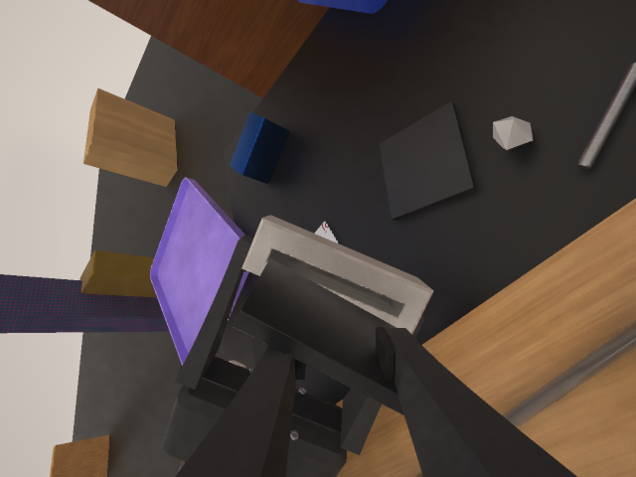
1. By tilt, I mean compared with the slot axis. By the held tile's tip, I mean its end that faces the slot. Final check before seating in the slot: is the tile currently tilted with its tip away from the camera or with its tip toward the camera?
It is tilted with its tip 2° toward the camera.
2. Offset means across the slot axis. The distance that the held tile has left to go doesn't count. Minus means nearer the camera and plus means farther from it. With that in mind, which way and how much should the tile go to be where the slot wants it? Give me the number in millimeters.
-3 mm
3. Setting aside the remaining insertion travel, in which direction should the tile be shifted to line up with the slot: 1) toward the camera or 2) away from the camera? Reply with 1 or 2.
1
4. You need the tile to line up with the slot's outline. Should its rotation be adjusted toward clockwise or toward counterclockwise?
It should be adjusted toward counterclockwise.
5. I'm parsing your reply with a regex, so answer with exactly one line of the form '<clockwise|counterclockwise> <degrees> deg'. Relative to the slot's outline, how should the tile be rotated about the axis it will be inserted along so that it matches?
counterclockwise 7 deg
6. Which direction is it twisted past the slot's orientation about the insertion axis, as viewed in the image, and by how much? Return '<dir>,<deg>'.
clockwise,7
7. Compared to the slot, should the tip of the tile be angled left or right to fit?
Right.
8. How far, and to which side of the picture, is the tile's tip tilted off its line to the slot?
2° to the left
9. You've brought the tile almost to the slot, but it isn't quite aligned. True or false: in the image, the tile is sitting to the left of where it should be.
True
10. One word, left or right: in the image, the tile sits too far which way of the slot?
left
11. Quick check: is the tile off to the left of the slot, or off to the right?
It's off to the left.
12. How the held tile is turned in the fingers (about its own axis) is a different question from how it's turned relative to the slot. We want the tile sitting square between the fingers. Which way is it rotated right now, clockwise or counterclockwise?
Right now it's rotated clockwise, by 30°.
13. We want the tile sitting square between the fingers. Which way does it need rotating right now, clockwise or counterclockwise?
It needs rotating counterclockwise, by 30°.
